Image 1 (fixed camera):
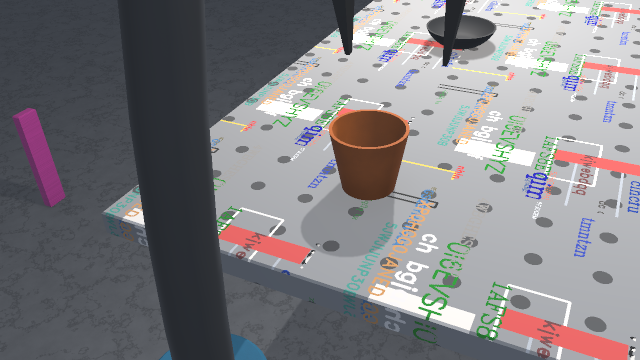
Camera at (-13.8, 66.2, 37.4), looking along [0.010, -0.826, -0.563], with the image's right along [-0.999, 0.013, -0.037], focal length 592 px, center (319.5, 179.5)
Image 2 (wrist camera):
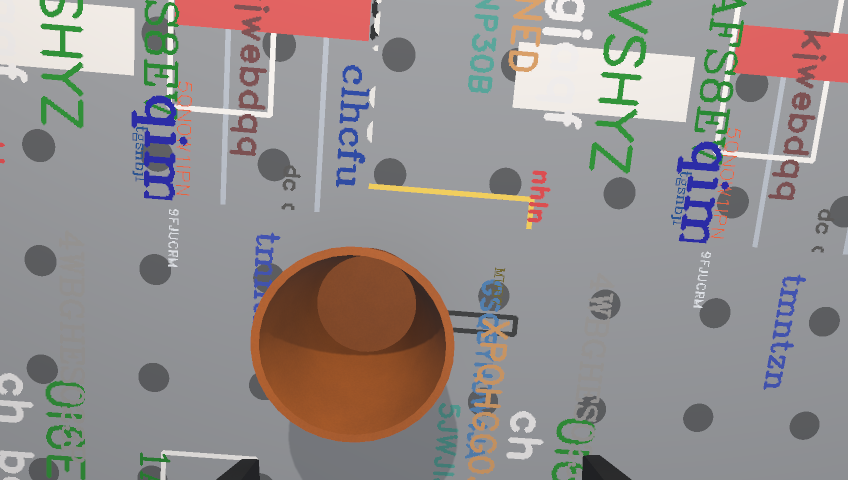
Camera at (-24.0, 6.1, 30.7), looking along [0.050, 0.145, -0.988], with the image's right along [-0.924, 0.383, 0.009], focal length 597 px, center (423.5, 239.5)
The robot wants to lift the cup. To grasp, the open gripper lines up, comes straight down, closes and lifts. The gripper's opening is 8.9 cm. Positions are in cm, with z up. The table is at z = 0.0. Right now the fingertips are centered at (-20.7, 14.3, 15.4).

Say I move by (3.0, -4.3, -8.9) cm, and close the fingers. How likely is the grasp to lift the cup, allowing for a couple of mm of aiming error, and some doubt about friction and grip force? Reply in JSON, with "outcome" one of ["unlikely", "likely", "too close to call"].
{"outcome": "unlikely"}

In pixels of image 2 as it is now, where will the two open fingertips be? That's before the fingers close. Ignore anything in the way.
(205, 293) and (420, 291)

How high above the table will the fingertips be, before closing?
6.5 cm

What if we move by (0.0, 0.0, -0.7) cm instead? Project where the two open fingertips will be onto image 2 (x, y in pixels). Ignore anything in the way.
(265, 460) and (576, 456)

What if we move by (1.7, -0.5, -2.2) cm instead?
(221, 440) and (506, 437)

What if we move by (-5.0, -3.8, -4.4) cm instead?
(382, 248) and (648, 246)

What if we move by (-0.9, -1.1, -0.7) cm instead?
(276, 414) and (590, 411)

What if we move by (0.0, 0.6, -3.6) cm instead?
(295, 430) and (559, 427)

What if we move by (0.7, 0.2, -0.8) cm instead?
(248, 471) and (554, 467)
